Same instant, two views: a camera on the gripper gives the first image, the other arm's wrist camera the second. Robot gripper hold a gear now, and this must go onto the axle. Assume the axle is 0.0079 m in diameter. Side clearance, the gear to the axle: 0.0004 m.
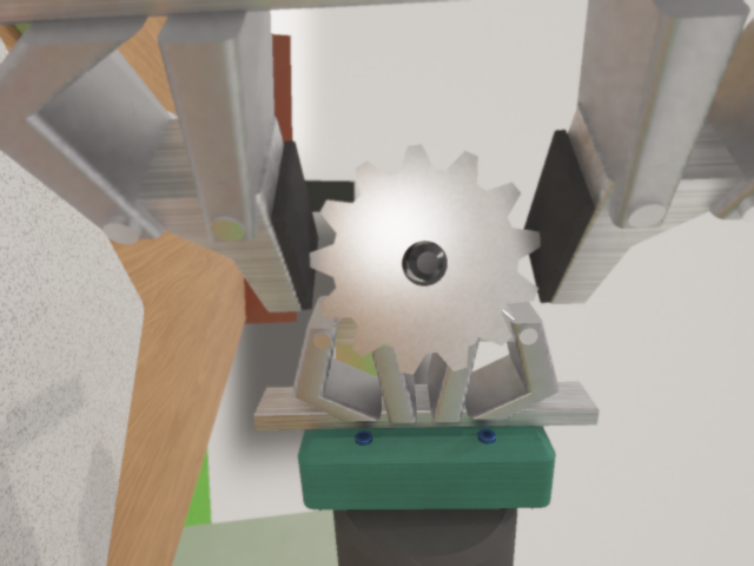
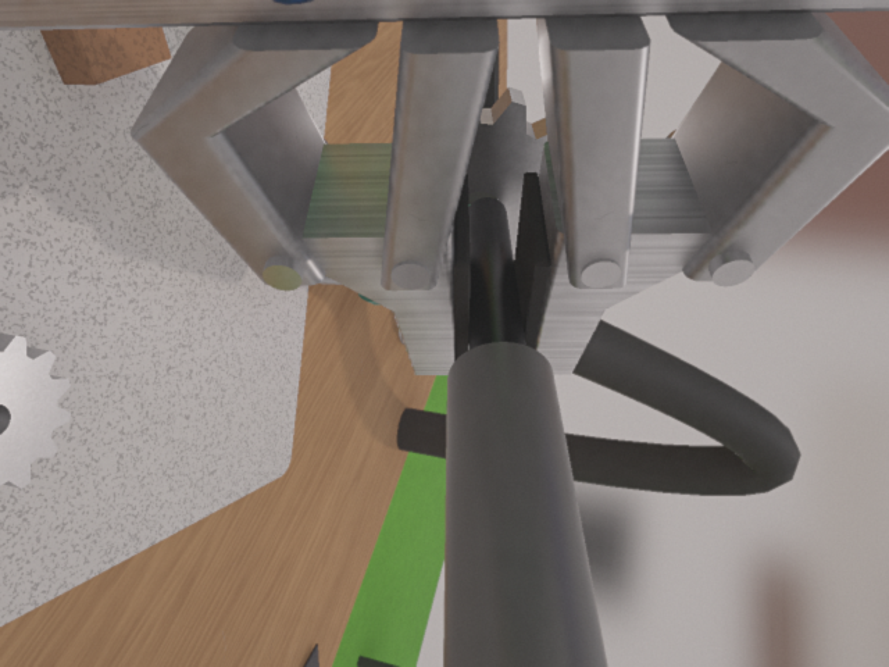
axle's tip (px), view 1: (427, 262)
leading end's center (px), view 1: (422, 259)
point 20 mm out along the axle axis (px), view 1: (436, 275)
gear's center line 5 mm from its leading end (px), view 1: (423, 262)
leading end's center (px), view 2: (479, 212)
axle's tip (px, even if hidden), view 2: (485, 211)
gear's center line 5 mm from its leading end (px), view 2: (478, 199)
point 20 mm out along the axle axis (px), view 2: (482, 166)
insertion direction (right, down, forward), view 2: [-0.01, 0.67, -0.75]
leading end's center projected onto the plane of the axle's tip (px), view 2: (479, 215)
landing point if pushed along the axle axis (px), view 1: (422, 259)

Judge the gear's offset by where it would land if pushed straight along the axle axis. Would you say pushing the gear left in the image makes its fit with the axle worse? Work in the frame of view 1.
Yes

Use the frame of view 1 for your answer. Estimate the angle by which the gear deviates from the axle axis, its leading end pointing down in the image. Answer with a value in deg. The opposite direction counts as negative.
0

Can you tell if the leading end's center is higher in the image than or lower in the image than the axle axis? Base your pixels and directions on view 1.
higher
